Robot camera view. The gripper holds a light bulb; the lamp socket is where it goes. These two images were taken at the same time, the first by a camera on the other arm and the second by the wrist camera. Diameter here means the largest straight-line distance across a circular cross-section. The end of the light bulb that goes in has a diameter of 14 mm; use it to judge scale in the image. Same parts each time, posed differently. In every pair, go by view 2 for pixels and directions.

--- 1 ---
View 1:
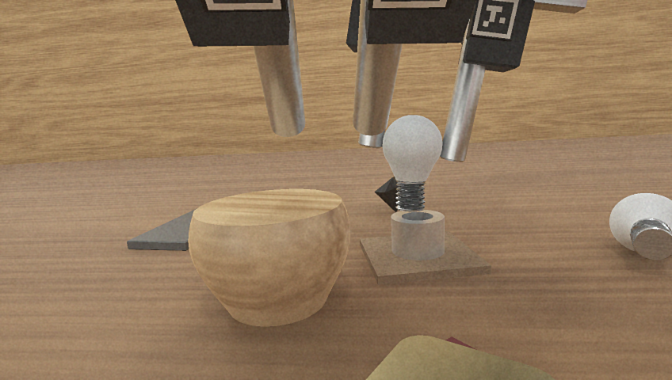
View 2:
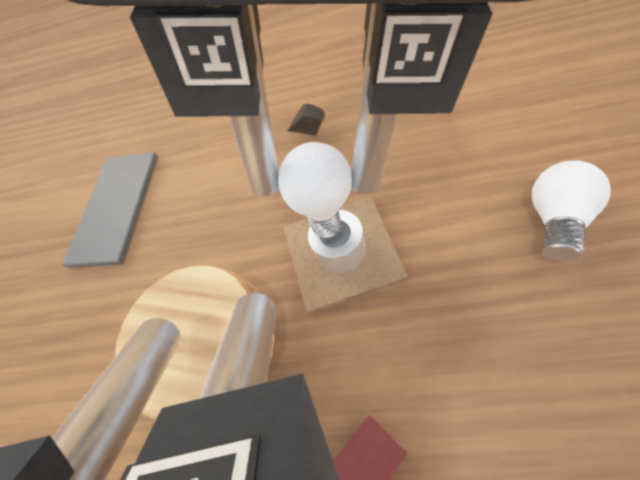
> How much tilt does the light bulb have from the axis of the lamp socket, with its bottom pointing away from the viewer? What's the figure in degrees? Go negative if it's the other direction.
-3

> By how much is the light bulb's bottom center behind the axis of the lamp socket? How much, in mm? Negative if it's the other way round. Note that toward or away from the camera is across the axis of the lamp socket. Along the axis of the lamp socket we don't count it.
3.3

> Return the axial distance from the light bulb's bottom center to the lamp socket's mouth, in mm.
2.9

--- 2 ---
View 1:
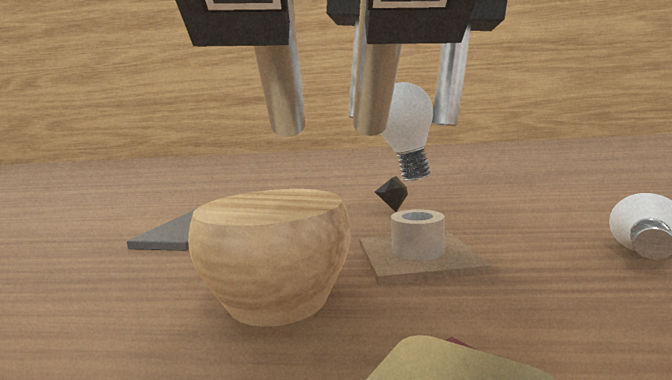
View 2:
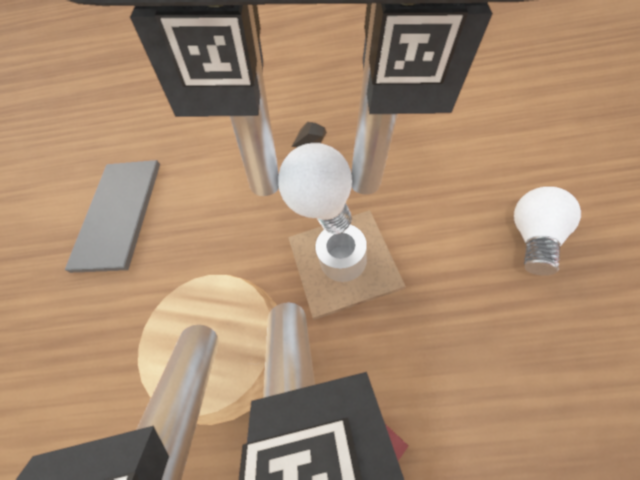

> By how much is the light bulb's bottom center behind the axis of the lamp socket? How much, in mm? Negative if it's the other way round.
2.6

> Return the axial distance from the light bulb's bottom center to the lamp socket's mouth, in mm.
18.1
